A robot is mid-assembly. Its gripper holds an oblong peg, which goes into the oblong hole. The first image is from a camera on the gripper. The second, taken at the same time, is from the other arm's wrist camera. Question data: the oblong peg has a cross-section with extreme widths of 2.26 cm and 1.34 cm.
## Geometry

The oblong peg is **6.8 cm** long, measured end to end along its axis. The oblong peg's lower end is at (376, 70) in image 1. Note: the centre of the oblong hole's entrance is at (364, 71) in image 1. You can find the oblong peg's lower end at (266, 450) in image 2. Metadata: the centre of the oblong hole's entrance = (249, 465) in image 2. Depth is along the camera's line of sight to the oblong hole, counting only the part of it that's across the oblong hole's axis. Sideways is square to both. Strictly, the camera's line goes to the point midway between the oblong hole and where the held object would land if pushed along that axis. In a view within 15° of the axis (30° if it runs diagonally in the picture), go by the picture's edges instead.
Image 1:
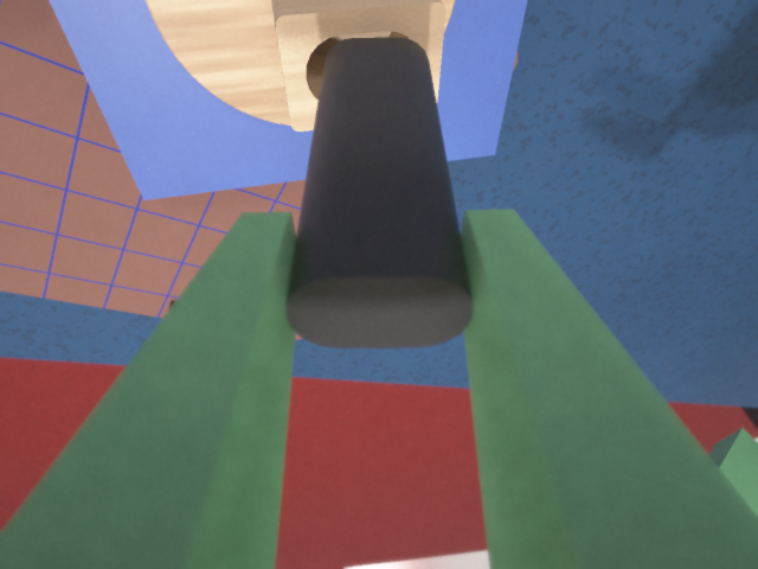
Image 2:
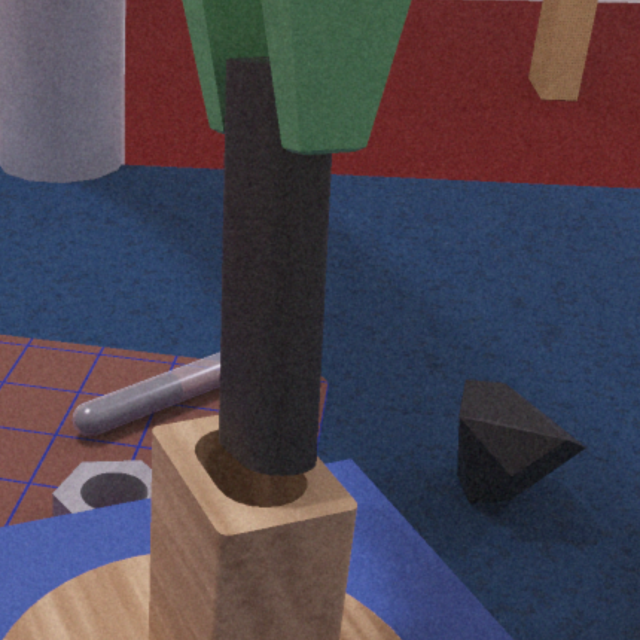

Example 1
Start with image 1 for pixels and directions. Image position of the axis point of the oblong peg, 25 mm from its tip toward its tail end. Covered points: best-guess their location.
(377, 131)
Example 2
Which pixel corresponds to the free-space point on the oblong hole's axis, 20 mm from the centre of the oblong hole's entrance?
(382, 120)
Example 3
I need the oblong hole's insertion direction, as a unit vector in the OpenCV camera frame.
[-0.20, -0.75, 0.63]
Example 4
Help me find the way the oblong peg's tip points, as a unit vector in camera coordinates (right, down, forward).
[-0.01, -0.73, 0.68]
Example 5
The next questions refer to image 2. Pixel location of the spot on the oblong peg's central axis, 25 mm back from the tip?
(271, 316)
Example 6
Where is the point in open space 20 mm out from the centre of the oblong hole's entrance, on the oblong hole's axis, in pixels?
(256, 370)
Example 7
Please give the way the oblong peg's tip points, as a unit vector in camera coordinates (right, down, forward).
[0.02, 0.95, 0.32]
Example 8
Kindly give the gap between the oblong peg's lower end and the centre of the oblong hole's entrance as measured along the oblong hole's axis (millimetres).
4.0 mm
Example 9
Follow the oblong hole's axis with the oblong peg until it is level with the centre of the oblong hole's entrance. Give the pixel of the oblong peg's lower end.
(264, 469)
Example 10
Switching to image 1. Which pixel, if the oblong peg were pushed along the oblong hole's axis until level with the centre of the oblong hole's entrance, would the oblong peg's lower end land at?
(373, 61)
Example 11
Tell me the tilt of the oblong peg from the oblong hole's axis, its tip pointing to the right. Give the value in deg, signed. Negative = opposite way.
9
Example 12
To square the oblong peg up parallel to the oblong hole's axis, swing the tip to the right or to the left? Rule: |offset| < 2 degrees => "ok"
Left
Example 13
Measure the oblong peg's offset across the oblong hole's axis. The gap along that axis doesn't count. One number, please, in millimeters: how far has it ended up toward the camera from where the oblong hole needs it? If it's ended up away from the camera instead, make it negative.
+1.3 mm
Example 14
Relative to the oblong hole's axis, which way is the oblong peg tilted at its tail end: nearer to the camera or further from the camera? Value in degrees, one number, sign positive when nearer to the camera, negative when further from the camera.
7
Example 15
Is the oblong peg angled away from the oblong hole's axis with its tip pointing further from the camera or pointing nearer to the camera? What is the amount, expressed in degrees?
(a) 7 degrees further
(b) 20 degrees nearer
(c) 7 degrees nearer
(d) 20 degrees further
a
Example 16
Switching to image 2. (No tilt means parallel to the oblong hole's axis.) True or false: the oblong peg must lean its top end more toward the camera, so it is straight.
True
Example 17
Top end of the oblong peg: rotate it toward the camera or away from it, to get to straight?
Toward
